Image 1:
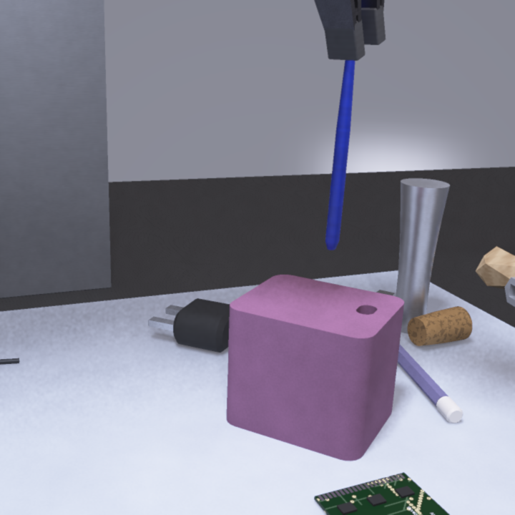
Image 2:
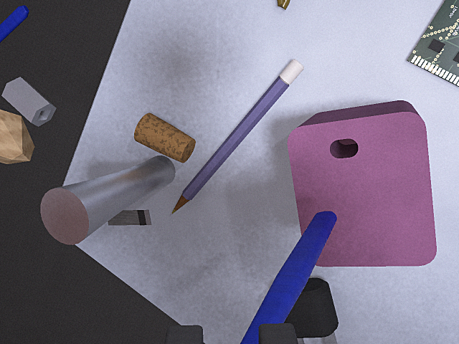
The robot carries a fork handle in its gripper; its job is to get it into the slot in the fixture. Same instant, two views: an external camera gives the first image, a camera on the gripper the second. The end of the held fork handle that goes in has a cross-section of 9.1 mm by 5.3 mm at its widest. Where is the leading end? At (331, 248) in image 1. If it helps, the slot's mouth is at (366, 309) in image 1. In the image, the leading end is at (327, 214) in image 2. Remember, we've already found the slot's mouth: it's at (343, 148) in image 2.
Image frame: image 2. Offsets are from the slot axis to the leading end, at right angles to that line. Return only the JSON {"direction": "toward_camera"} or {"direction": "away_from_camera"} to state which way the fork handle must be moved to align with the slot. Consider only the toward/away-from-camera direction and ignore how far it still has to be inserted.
{"direction": "toward_camera"}
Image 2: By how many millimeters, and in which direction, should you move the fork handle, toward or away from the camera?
23.3 mm toward the camera
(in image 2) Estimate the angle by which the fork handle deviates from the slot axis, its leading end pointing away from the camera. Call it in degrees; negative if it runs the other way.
-2
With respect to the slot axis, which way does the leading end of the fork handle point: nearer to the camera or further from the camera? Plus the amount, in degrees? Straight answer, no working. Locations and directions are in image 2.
2° nearer
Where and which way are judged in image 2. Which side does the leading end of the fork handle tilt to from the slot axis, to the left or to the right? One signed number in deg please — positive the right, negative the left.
3
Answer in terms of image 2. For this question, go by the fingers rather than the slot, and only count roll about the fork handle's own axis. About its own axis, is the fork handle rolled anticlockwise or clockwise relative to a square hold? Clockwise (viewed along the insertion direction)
anticlockwise
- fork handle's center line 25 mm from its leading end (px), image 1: (336, 197)
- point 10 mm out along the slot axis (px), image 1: (368, 289)
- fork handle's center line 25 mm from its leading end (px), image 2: (314, 238)
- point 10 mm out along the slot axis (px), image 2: (341, 153)
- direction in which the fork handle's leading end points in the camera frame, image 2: [0.41, -0.25, 0.88]
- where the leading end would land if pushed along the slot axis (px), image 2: (333, 197)
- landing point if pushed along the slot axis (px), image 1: (327, 295)
